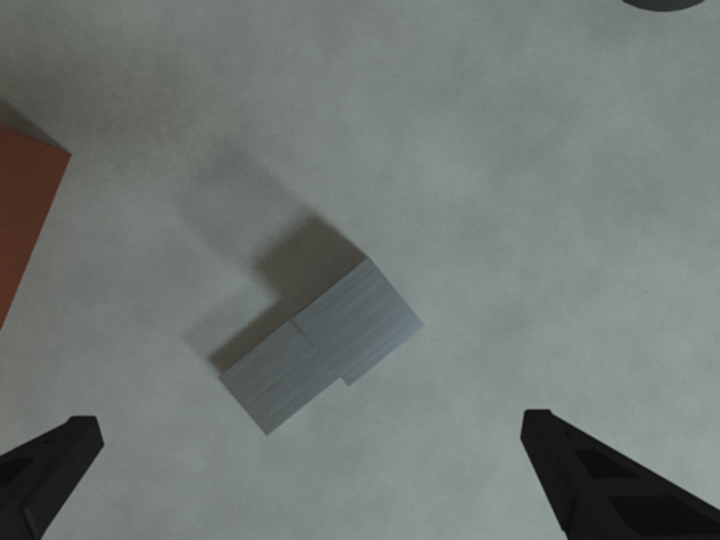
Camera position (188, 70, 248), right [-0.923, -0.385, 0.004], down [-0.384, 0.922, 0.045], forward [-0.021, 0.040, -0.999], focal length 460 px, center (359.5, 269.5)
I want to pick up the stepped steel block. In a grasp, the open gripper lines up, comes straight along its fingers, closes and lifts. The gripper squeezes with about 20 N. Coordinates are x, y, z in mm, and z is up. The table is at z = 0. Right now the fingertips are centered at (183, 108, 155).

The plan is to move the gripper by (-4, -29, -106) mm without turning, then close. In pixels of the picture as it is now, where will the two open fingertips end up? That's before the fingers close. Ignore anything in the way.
(271, 275) and (470, 273)

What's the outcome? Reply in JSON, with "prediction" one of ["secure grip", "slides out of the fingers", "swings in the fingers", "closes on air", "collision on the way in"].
{"prediction": "closes on air"}
